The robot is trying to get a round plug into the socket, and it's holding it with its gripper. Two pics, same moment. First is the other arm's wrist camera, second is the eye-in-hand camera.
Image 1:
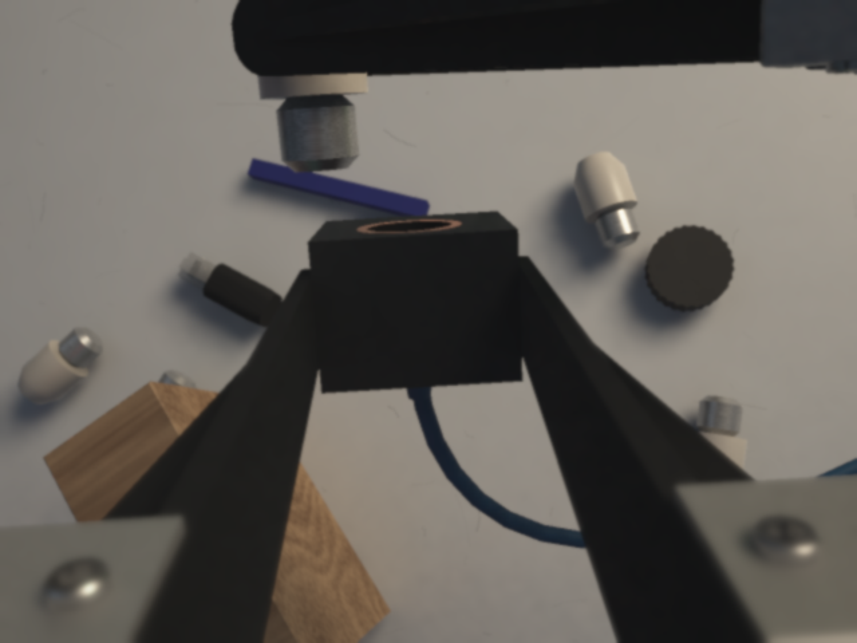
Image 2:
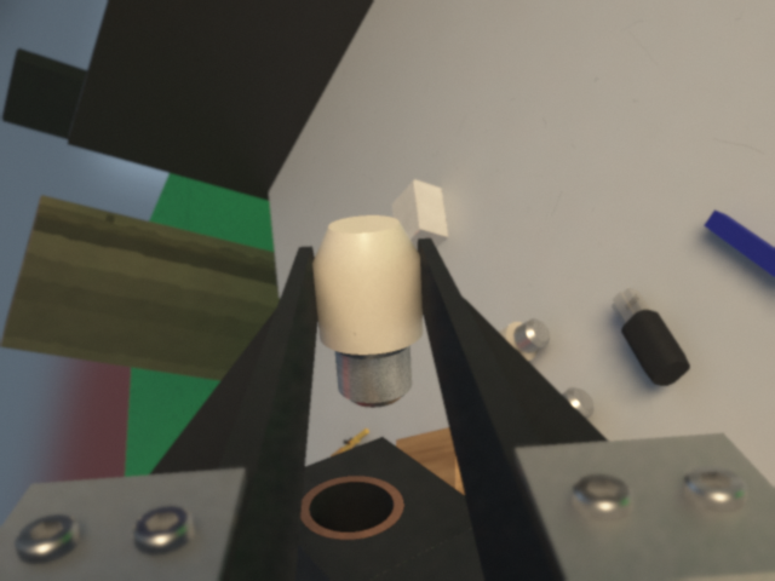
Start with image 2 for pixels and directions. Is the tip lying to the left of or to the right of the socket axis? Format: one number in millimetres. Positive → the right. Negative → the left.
5.8
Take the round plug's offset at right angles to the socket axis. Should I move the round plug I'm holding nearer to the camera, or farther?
I should move it nearer.
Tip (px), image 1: [321, 169]
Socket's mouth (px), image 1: [409, 226]
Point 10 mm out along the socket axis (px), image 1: [405, 170]
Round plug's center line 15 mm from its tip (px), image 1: [313, 90]
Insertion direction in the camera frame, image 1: [0.06, 0.97, 0.24]
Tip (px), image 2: [375, 395]
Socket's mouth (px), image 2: [351, 505]
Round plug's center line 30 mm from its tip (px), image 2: [366, 256]
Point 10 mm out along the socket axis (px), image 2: [348, 458]
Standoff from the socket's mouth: 10.3 mm
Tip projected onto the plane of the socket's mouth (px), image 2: [377, 438]
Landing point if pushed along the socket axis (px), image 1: [326, 221]
